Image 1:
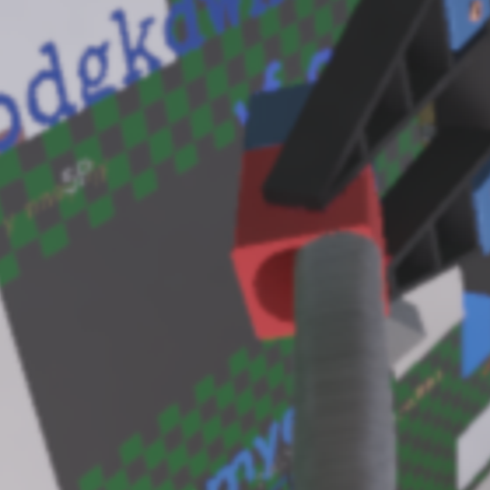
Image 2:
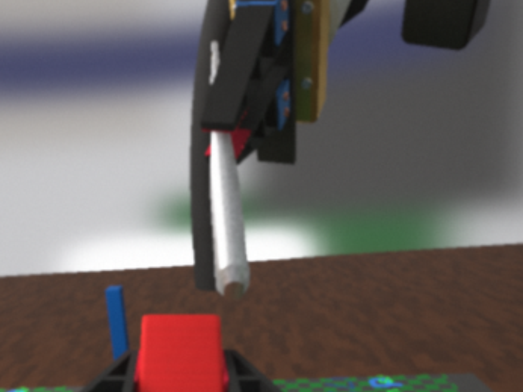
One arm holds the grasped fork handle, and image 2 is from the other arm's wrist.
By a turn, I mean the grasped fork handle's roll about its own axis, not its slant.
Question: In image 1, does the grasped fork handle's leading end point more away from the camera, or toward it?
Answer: away
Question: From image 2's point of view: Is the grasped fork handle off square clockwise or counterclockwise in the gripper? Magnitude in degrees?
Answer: 10° clockwise
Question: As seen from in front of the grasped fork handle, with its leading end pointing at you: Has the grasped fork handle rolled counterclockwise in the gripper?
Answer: no
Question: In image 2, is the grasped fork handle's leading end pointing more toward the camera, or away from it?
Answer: toward
